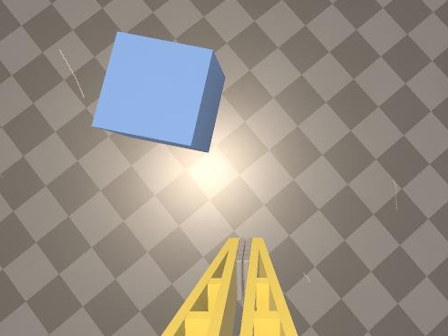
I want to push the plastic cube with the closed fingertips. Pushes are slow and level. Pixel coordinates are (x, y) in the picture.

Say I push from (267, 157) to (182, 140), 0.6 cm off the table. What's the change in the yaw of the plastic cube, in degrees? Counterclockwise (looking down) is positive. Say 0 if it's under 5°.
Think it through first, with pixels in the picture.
In the picture, it goes mostly left.
The center of mass is at (167, 98). Projected to the push's height, it's at (177, 105).
The push's line passes below the center of mass.
Pushing left, below the center of mass, turns it clockwise.
Answer: -30
